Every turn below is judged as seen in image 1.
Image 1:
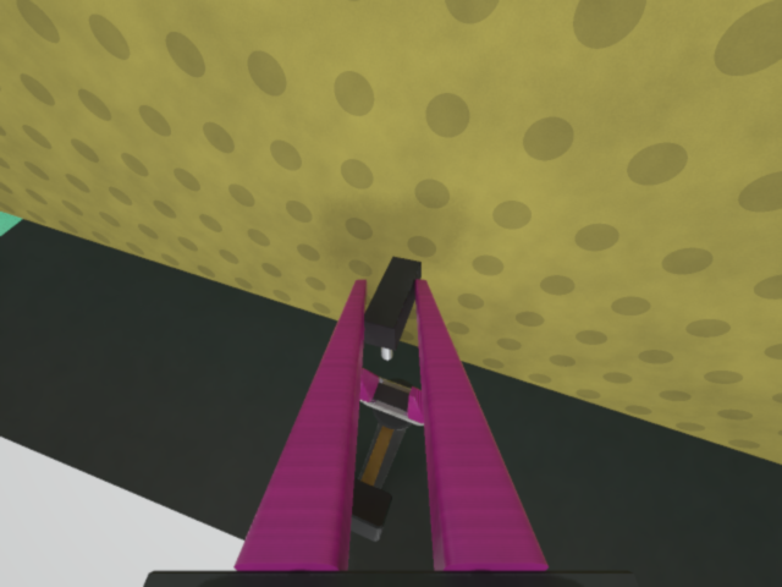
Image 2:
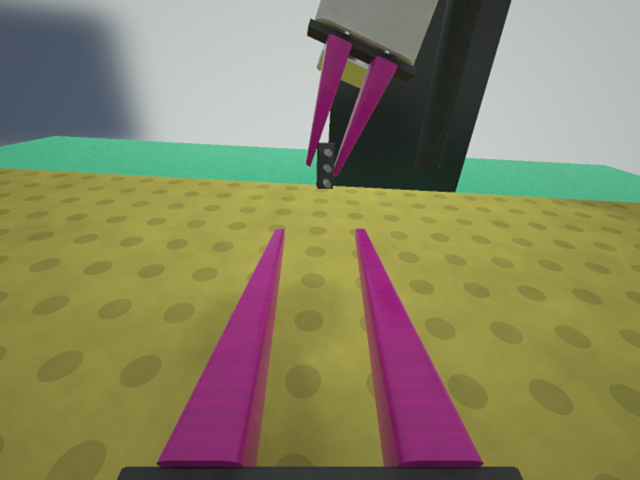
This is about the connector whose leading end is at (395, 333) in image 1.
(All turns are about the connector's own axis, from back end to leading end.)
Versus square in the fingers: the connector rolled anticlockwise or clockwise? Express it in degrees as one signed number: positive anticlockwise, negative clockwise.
-19
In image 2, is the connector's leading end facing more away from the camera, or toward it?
Toward
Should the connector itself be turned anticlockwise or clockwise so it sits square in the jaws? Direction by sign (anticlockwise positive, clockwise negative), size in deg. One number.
19
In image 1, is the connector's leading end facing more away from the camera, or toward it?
Away
